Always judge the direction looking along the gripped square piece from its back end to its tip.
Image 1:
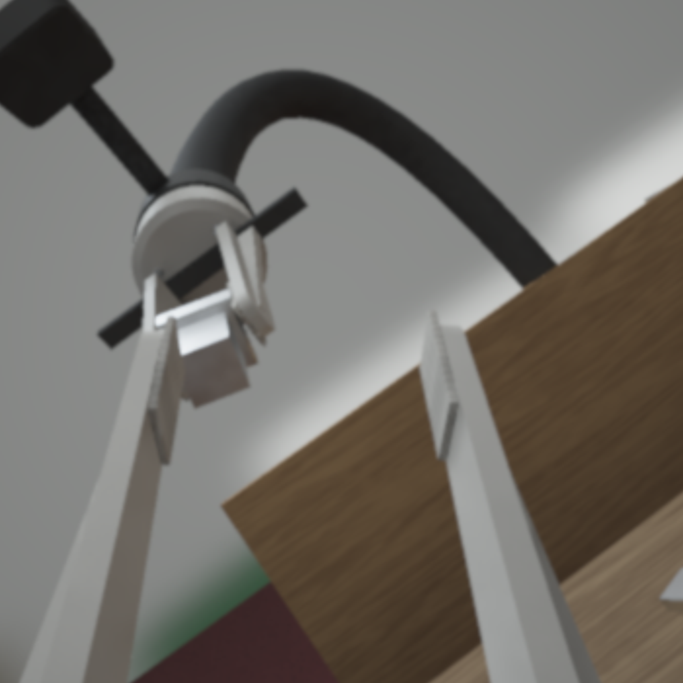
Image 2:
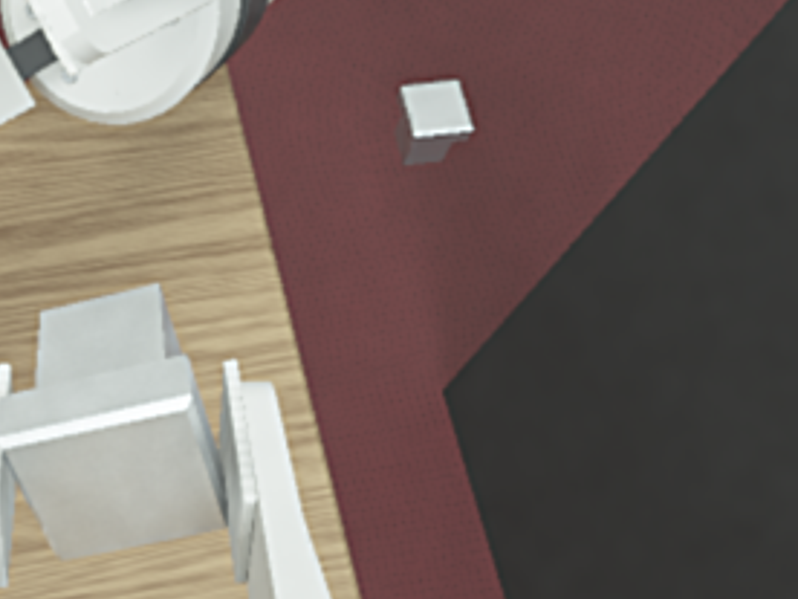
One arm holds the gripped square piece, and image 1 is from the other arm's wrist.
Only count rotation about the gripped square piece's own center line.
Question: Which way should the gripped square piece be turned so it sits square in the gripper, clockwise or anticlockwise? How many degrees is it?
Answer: Clockwise, 16 degrees
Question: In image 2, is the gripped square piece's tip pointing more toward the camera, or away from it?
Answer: Away
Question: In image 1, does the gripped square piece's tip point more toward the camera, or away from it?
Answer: Toward
